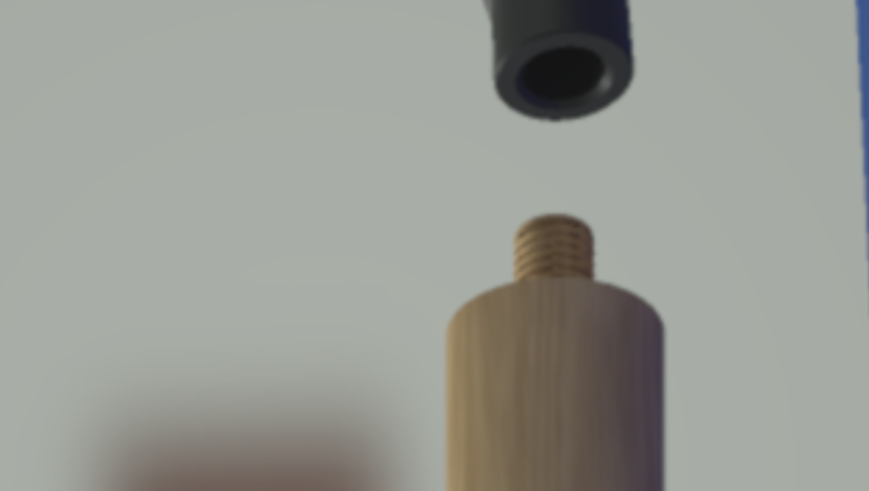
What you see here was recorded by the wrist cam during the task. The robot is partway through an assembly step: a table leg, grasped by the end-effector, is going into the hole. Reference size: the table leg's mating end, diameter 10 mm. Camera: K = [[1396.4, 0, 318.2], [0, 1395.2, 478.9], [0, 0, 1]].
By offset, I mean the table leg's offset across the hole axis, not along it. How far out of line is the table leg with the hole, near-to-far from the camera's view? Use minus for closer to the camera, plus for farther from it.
-1 mm

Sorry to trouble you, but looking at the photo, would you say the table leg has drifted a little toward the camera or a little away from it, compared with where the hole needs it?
toward

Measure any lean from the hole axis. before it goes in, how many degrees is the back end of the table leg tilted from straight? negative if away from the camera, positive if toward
+3°

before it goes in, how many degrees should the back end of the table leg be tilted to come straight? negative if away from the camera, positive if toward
-3°

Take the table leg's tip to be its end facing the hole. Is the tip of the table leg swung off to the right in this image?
Yes.

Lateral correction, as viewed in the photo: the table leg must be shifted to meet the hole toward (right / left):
Right
